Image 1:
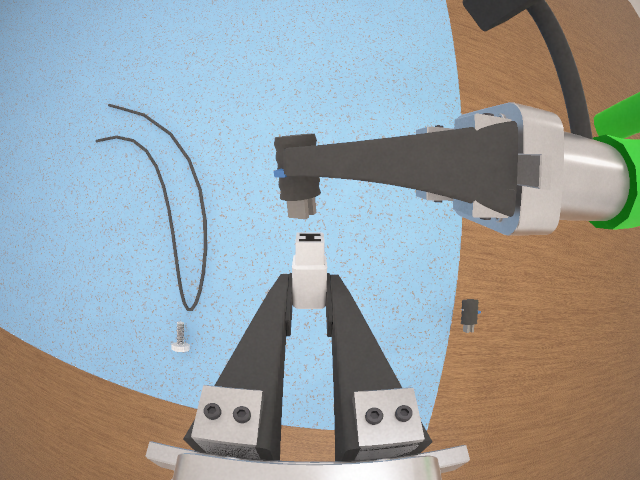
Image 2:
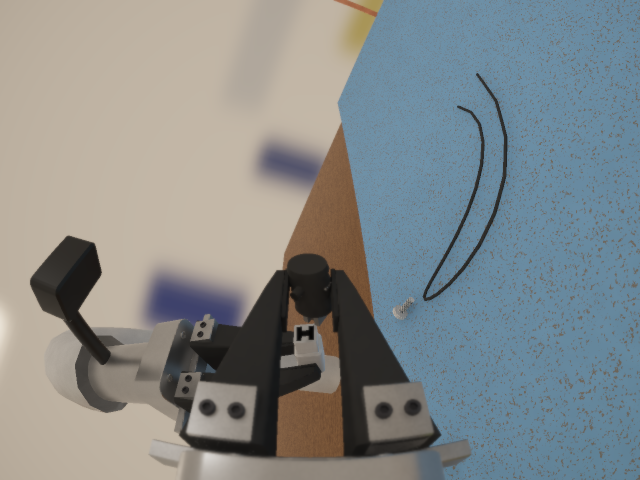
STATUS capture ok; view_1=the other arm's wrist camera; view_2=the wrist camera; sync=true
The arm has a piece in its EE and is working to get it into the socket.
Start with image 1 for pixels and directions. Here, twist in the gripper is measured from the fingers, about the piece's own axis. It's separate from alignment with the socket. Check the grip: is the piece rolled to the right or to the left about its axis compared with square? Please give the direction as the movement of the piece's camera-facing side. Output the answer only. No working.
Left
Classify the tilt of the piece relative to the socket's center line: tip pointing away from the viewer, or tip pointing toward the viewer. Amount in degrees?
0°
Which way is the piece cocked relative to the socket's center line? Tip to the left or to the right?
Right
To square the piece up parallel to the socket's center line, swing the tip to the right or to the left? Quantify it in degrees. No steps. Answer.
5° left
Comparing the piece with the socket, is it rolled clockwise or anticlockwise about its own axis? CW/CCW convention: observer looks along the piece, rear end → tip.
Clockwise
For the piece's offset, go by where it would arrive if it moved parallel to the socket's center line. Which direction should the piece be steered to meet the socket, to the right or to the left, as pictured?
It should be steered to the right.
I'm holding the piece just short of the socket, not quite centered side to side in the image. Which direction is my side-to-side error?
Leftward.
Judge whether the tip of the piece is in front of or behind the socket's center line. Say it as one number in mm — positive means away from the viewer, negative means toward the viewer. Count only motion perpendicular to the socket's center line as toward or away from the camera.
6.8
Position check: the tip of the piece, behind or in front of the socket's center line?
Behind
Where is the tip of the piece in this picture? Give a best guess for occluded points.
(302, 215)
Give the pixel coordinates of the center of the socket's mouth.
(310, 237)
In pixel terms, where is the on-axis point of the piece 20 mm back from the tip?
(298, 170)
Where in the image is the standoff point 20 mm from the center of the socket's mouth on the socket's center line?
(310, 191)
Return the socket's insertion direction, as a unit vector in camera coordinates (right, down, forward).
[-0.01, 0.92, 0.38]
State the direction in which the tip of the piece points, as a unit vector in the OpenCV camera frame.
[0.08, 0.92, 0.38]
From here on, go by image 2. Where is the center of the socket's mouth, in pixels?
(305, 333)
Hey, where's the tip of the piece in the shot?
(316, 318)
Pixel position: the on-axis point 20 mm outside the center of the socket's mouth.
(299, 309)
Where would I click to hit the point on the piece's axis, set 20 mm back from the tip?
(311, 289)
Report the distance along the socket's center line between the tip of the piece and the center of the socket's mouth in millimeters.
7.5 mm
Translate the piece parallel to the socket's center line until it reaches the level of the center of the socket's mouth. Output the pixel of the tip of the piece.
(317, 327)
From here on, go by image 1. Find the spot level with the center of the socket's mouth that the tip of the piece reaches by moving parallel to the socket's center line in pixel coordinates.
(302, 231)
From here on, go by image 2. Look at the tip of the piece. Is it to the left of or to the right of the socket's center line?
Right
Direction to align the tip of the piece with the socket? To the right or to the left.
Left
